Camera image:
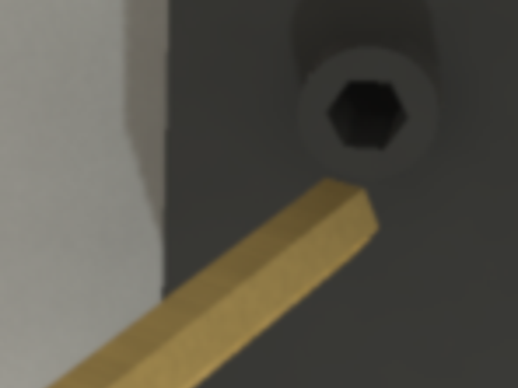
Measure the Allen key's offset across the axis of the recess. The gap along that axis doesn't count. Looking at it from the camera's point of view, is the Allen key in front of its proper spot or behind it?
behind
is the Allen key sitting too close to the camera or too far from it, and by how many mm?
too far from the camera, 4.7 mm
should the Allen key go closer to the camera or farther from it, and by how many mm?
closer to the camera, 4.7 mm
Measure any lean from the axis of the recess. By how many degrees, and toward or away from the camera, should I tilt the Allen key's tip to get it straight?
6 degrees, away from the camera.
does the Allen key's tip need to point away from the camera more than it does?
yes
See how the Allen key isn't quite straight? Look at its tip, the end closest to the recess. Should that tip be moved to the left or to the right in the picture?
Left
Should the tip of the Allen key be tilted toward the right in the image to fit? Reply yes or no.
no
